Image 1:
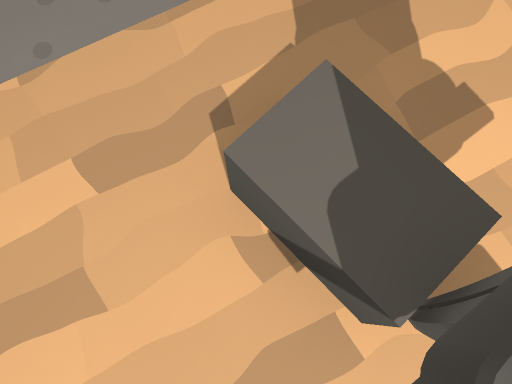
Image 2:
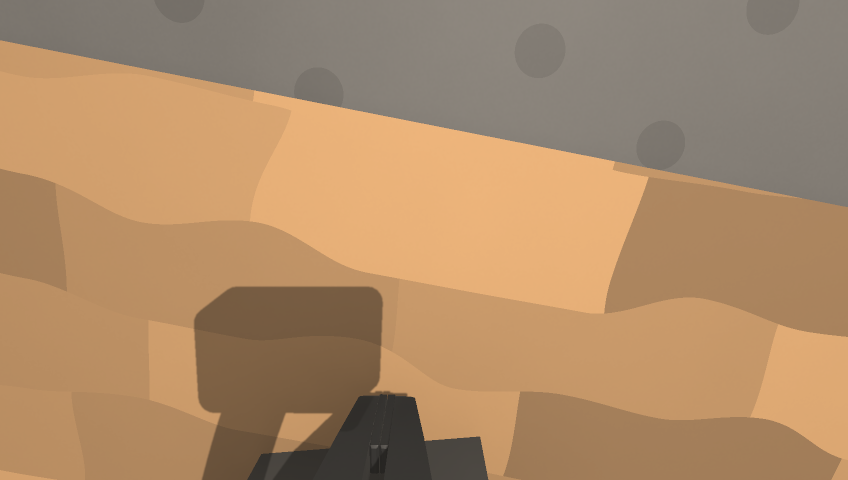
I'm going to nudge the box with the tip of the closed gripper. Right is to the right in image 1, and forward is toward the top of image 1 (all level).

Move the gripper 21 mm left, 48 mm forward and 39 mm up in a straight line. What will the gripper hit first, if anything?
The box
